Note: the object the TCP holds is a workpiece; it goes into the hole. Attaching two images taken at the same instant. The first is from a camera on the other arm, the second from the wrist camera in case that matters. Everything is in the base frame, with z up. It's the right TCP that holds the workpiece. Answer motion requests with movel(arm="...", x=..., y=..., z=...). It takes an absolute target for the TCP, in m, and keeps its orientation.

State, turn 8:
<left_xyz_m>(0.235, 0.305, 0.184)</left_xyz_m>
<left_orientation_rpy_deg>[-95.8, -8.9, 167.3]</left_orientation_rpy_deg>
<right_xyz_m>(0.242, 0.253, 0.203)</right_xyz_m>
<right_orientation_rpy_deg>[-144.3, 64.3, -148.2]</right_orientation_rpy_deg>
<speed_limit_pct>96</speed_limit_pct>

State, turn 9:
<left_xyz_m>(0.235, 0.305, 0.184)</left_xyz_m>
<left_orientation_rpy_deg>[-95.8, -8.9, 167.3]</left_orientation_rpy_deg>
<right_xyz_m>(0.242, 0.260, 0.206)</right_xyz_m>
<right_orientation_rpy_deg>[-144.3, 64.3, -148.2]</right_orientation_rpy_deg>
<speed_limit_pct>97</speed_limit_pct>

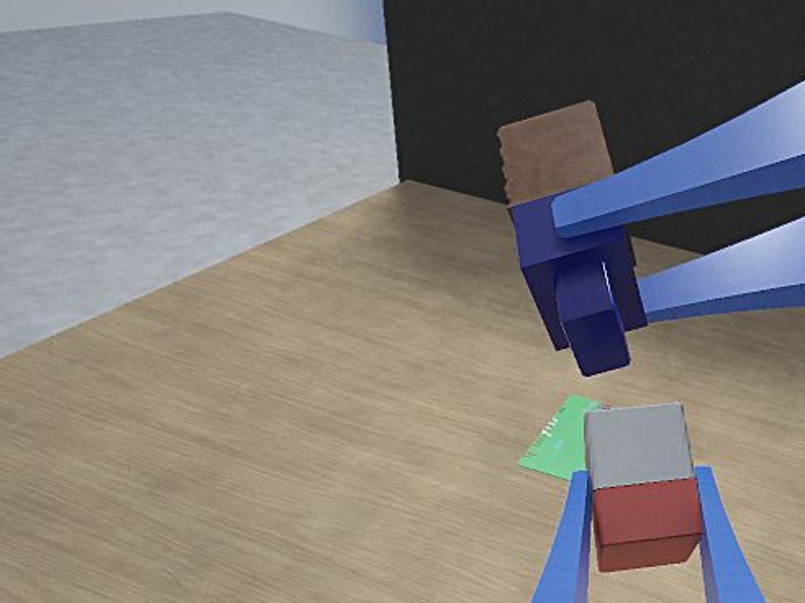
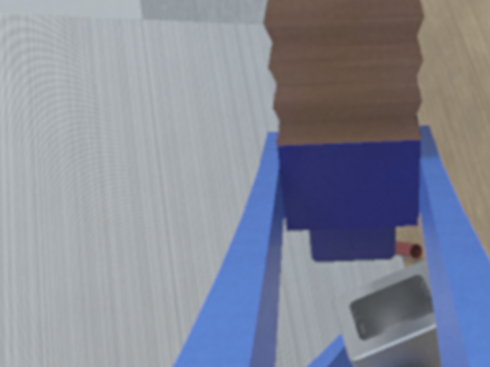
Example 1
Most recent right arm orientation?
[-144.3, 64.3, -148.2]
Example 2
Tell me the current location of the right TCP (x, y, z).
(0.242, 0.260, 0.206)
